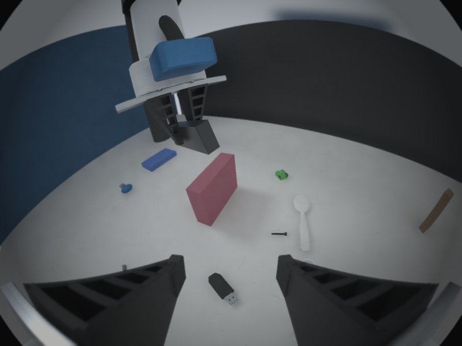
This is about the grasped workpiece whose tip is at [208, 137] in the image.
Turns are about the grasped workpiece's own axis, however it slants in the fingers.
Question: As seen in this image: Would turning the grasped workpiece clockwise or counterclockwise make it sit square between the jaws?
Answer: Clockwise
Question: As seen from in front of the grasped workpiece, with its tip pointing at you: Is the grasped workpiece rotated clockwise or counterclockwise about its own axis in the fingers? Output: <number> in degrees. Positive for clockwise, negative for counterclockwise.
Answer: -10
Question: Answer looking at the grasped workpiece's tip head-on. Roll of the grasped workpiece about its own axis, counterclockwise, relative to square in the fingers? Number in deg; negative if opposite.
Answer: +10
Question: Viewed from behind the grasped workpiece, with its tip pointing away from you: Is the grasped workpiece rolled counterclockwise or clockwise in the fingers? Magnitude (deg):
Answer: Clockwise, 10°
